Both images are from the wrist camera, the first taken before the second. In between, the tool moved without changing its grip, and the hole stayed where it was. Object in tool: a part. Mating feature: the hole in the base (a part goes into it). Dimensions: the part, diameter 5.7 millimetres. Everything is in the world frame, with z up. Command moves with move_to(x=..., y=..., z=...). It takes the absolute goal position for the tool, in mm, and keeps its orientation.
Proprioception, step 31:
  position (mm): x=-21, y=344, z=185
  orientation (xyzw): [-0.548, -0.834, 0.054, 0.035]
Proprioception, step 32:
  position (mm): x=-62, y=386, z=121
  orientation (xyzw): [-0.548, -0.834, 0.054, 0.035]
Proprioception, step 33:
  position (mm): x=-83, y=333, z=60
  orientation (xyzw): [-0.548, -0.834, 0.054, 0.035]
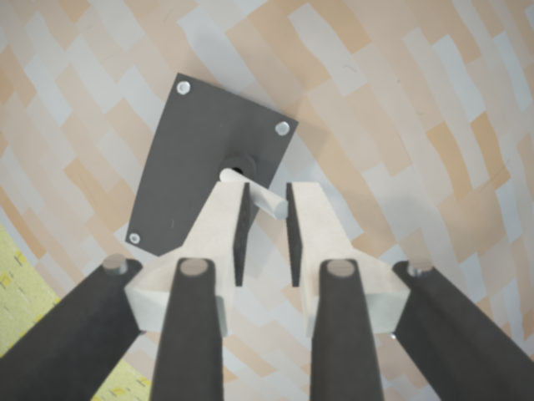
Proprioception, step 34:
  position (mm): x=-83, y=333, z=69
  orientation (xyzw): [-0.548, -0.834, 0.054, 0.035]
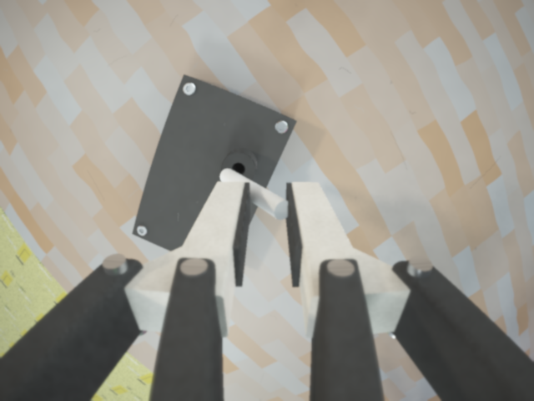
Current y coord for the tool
333 mm
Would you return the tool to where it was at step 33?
move_to(x=-83, y=333, z=60)
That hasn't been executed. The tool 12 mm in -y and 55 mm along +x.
move_to(x=-28, y=321, z=69)
